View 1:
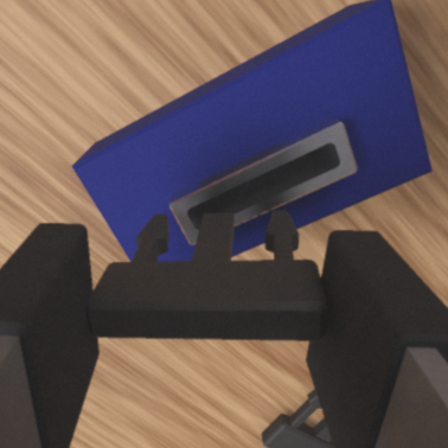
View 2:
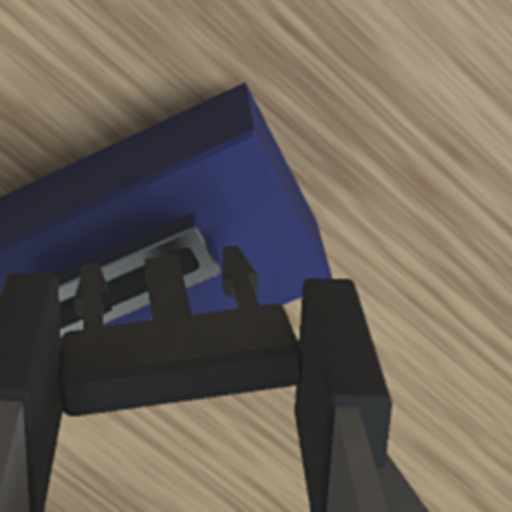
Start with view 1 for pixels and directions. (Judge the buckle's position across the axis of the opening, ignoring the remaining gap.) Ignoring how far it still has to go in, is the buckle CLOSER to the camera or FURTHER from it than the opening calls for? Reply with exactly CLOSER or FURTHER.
FURTHER
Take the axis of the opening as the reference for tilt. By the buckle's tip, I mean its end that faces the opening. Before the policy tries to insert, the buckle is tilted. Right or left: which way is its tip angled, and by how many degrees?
Right, 6.9 degrees
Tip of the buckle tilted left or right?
Right
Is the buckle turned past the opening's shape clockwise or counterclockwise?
clockwise
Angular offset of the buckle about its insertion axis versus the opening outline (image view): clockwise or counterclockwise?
clockwise
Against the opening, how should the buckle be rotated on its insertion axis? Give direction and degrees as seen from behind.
Anticlockwise 21.6°
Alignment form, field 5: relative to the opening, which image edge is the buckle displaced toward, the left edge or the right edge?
Left edge
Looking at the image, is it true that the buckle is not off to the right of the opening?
Yes
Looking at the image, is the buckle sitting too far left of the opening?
Yes
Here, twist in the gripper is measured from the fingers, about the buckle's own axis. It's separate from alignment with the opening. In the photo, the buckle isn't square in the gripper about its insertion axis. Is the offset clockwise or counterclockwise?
Counterclockwise
